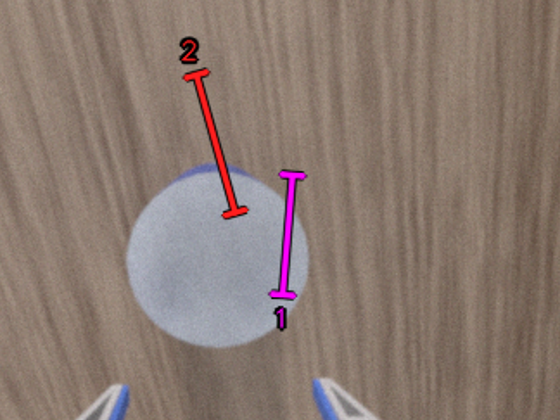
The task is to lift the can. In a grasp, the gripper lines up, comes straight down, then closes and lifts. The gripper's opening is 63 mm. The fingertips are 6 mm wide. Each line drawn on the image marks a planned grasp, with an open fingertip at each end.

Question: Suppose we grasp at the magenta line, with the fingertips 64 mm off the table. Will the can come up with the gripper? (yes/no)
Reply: no
